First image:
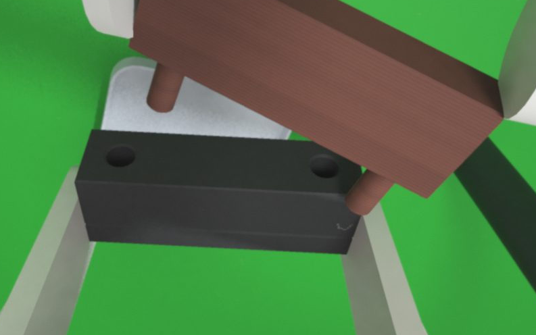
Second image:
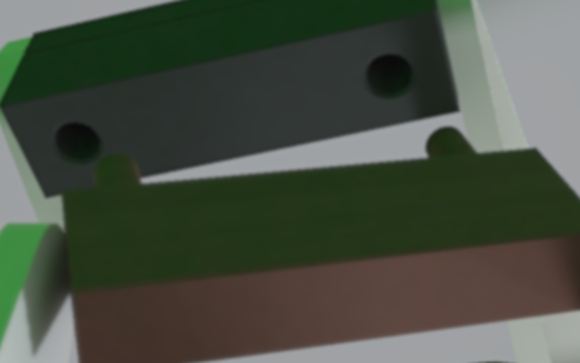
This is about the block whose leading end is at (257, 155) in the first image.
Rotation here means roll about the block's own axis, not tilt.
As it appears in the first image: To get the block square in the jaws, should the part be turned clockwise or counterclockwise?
Counterclockwise
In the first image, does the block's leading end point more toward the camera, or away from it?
Away
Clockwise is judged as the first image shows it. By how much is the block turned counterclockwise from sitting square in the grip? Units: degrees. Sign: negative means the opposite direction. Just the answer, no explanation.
-2
